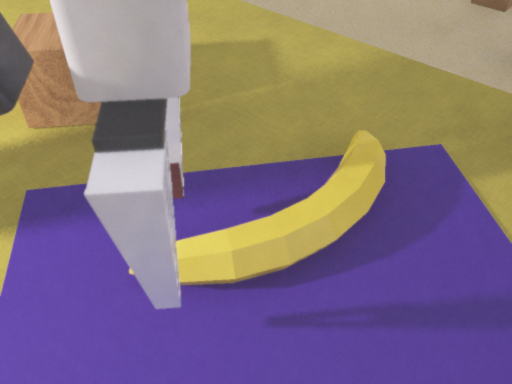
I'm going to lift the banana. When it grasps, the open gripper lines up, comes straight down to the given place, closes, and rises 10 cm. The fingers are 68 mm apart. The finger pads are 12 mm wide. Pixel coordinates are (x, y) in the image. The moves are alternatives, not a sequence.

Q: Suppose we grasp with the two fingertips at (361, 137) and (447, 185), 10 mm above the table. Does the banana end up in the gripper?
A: No.

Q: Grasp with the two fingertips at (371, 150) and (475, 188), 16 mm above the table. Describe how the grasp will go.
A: A finger hits the banana on the way in.

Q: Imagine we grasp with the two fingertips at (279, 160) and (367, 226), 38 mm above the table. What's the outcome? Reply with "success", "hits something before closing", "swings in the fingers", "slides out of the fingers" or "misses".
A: misses

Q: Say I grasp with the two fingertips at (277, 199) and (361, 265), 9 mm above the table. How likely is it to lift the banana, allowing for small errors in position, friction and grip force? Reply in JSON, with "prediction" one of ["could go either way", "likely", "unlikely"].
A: {"prediction": "likely"}
